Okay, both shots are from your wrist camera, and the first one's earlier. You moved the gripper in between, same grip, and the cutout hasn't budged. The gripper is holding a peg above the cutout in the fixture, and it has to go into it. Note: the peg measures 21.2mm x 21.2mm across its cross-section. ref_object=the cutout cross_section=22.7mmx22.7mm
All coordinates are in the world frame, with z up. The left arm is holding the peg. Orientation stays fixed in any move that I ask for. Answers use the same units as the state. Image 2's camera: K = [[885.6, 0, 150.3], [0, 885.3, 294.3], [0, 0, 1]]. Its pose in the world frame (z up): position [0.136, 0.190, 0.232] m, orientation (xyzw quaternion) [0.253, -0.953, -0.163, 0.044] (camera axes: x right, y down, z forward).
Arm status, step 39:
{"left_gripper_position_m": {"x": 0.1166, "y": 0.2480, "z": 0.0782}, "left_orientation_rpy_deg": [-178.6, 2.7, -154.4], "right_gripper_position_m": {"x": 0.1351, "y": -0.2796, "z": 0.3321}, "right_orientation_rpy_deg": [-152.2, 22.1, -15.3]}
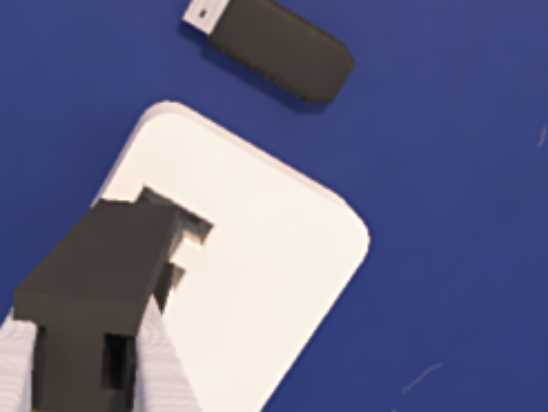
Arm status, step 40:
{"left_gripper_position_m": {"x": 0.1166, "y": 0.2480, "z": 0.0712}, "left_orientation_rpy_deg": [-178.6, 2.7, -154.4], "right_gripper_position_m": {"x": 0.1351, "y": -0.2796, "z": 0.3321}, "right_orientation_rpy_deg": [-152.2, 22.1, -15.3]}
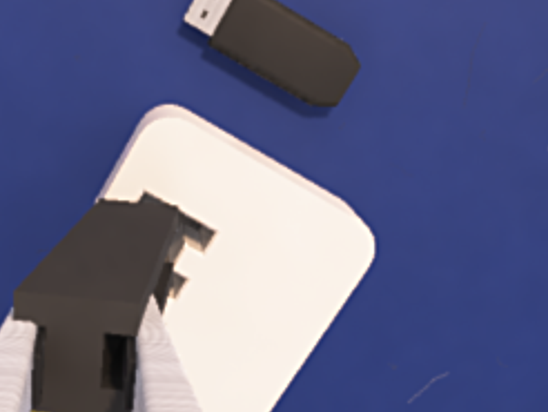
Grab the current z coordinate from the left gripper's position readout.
0.0712
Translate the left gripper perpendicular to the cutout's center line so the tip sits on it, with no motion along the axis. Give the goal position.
{"x": 0.1097, "y": 0.2477, "z": 0.0712}
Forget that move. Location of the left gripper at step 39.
{"x": 0.1166, "y": 0.2480, "z": 0.0782}
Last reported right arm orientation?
[-152.2, 22.1, -15.3]
